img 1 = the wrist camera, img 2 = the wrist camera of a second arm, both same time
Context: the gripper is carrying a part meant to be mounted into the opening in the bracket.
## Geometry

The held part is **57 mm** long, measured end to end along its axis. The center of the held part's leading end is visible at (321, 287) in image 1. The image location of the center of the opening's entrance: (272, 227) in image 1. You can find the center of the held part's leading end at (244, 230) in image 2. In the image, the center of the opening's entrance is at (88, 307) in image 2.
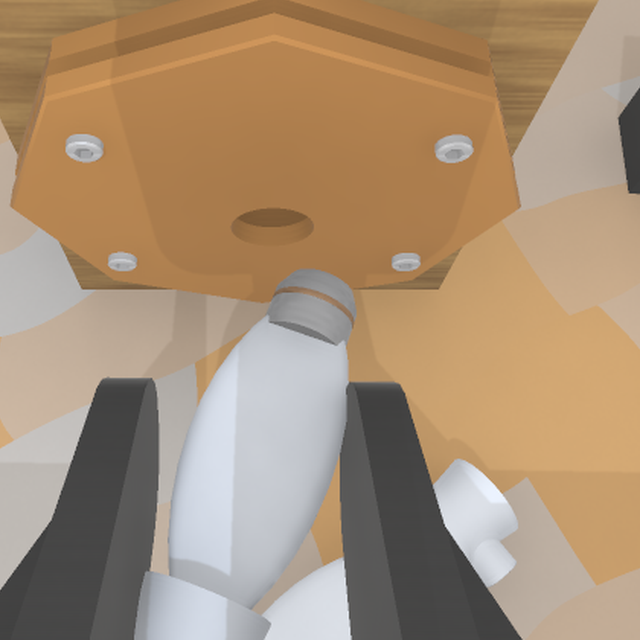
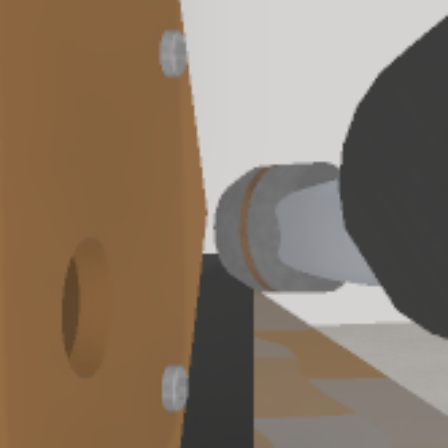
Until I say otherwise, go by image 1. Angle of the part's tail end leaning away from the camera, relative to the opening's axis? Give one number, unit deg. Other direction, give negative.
-6.1

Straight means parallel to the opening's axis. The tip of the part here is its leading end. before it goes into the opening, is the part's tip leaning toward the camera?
no

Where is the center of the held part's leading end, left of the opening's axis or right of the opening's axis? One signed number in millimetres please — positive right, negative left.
6.3

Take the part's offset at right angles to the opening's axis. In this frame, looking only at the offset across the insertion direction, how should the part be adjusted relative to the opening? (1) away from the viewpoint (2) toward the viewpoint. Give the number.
1

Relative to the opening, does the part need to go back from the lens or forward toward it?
Back from the lens, 5.7 mm.

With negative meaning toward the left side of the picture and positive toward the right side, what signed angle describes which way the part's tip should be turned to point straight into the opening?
-20.1°

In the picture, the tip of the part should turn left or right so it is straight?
left

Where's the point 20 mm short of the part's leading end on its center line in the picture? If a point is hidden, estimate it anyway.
(268, 433)

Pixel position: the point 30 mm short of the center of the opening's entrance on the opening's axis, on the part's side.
(275, 445)

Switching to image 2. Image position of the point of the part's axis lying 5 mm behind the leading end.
(293, 228)

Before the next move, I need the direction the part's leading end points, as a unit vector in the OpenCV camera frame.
[-0.83, 0.05, 0.55]

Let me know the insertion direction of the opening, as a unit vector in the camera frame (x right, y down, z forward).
[-0.98, -0.01, 0.22]

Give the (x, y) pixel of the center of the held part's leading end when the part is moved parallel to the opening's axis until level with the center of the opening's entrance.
(113, 227)

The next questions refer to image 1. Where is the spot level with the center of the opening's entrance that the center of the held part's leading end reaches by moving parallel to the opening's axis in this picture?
(318, 207)

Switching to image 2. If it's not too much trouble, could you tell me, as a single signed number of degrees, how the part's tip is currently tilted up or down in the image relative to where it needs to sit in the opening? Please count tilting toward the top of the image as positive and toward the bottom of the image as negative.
-2.1°

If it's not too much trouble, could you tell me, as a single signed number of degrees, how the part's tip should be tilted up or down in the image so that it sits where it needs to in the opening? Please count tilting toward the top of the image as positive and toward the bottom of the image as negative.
+2.1°

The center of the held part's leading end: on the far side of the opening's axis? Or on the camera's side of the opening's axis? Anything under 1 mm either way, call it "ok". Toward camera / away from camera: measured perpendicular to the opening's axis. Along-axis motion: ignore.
Far side

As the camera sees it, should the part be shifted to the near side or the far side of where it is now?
the near side

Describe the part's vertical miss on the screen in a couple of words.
Too far up

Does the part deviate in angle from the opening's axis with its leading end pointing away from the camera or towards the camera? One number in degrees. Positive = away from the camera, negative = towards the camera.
20.9

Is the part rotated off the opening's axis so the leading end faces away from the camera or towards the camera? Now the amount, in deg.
20.9° away
